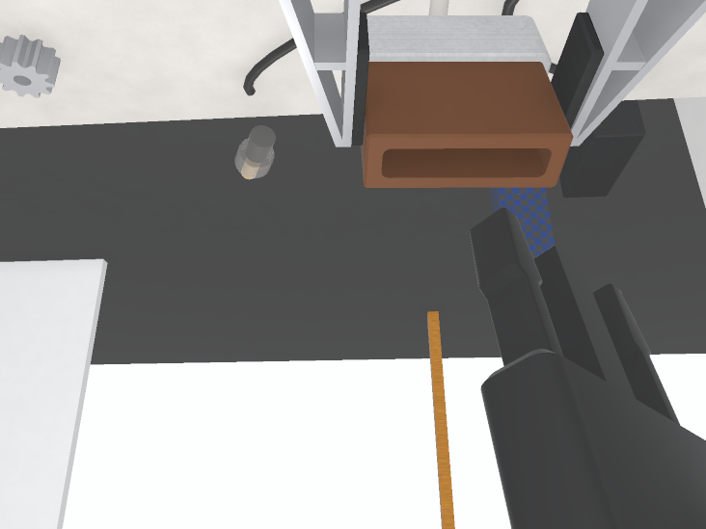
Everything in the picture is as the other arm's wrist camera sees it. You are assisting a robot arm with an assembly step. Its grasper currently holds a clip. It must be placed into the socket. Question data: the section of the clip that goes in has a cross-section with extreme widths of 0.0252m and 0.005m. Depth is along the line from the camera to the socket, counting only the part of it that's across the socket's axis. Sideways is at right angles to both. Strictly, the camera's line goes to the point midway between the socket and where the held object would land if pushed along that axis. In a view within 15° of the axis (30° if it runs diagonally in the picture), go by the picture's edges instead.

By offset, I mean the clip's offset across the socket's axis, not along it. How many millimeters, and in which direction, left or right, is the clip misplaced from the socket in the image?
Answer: 7.0 mm, right

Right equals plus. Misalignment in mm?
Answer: 7.0 mm

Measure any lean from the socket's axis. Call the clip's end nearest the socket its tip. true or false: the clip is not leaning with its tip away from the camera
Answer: false

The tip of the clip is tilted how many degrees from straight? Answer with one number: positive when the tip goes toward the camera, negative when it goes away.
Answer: -2°

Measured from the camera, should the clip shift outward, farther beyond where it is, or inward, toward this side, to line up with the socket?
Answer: Outward

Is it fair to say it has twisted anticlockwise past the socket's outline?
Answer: No

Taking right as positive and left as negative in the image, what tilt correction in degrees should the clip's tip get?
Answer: 2°
